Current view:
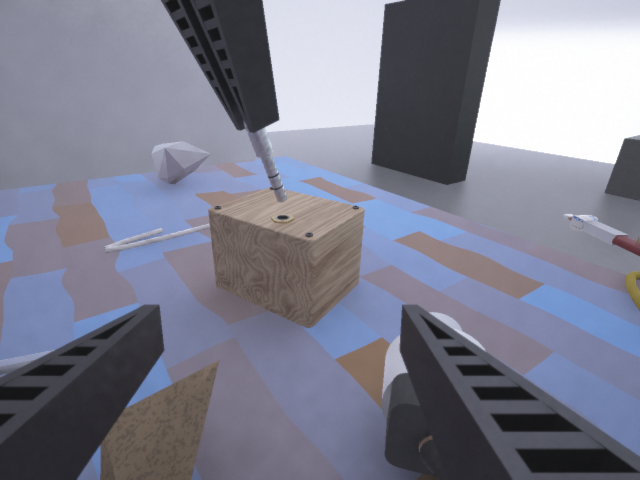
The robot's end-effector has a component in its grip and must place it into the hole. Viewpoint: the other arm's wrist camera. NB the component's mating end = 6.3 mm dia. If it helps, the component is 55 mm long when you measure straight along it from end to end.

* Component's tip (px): [282, 200]
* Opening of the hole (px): [282, 217]
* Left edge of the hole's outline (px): [276, 217]
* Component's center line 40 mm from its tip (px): [258, 135]
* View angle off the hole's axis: 68.5°
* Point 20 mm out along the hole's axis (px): [282, 185]
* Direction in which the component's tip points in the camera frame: [0.27, 0.80, 0.53]
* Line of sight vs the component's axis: 64.2°
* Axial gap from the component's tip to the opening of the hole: 12 mm
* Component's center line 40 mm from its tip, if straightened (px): [281, 129]
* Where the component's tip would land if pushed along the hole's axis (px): [283, 218]
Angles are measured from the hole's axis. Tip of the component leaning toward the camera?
No
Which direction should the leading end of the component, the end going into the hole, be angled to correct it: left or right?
left
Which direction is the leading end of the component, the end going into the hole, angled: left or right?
right
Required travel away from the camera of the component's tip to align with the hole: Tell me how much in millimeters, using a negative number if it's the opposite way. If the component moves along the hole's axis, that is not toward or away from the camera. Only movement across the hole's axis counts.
2
